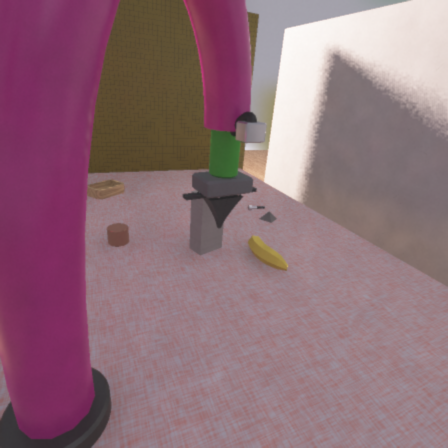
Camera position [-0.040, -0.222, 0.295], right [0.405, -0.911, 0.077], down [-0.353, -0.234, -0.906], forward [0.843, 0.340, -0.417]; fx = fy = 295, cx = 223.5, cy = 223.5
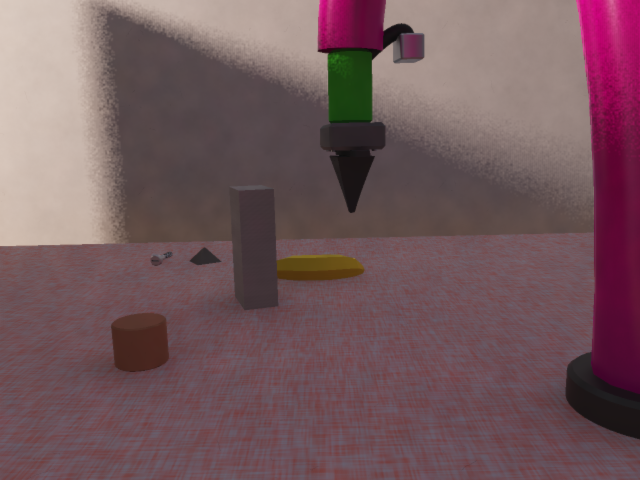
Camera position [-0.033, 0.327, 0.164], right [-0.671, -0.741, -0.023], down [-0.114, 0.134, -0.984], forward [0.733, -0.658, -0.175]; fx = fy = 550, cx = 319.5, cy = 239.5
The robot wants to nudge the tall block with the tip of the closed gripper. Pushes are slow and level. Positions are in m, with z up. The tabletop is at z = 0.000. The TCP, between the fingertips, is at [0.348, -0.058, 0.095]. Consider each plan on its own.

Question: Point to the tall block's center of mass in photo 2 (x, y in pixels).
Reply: [253, 245]

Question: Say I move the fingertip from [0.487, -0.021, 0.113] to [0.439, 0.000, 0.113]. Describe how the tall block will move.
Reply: It starts to tip over.

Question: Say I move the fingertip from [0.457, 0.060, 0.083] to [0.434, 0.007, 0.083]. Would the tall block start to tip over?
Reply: Yes.
